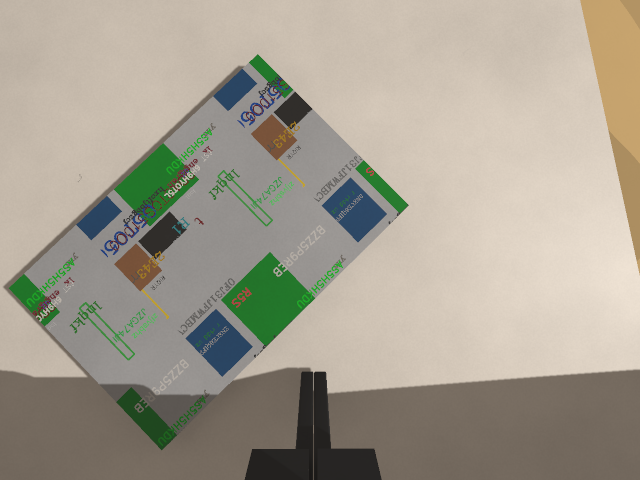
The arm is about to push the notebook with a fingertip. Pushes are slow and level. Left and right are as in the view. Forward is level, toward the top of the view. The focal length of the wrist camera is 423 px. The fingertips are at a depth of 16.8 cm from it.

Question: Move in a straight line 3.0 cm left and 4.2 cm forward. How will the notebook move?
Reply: It slides along with almost no turn.
